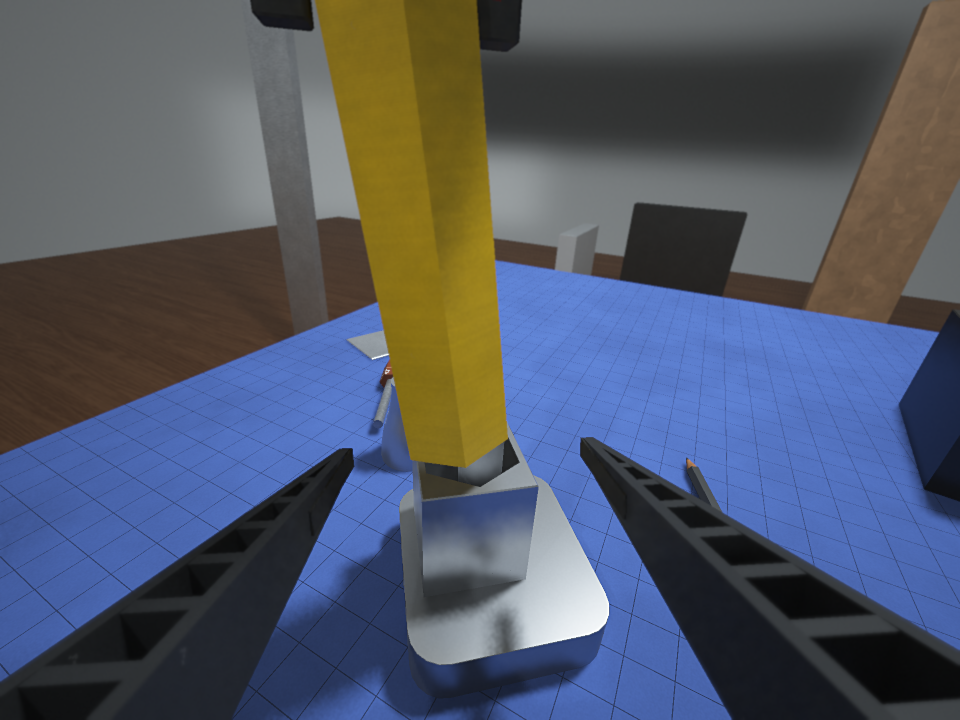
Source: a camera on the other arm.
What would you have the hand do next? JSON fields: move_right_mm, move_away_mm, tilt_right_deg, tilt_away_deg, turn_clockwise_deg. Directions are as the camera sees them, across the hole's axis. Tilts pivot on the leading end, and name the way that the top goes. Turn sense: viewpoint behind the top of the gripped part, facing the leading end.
{"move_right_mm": 4.5, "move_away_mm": 5.4, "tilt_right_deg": 8, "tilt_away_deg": 1, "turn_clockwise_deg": 0}
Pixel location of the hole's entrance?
[468, 450]
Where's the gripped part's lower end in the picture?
[455, 435]
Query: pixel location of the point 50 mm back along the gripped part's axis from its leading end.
[434, 283]
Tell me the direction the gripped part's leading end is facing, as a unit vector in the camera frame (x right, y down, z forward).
[0.09, 0.89, 0.45]
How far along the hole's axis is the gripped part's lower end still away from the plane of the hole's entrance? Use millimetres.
10 mm
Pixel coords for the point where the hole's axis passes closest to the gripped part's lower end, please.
[469, 426]
